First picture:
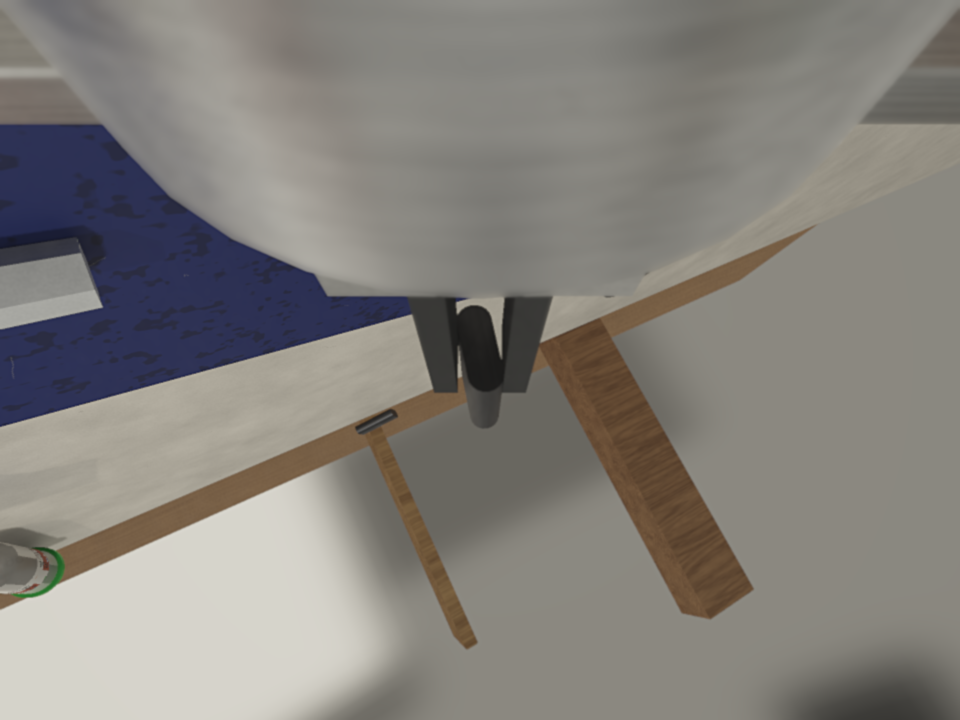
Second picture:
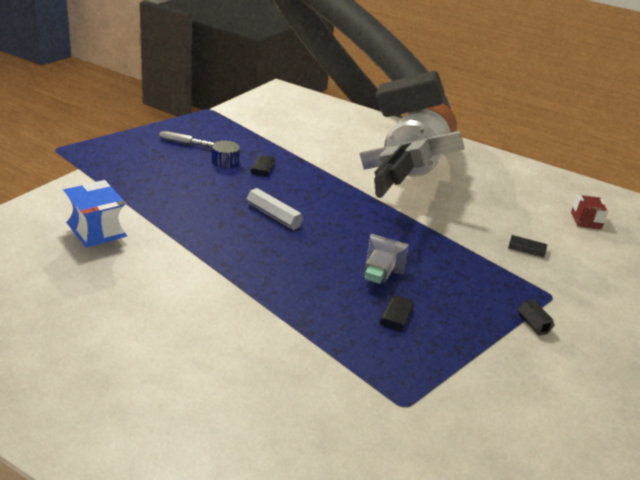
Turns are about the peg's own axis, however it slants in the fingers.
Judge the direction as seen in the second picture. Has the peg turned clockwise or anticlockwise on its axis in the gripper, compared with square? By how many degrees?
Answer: 11° clockwise
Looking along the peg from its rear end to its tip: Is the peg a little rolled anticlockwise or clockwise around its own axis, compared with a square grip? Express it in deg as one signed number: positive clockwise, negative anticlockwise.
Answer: -11
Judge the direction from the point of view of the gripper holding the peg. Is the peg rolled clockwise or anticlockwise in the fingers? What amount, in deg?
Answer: 11° anticlockwise
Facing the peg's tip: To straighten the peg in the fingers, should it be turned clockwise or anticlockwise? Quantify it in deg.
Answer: 11° anticlockwise
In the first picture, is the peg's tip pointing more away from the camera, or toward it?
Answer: away
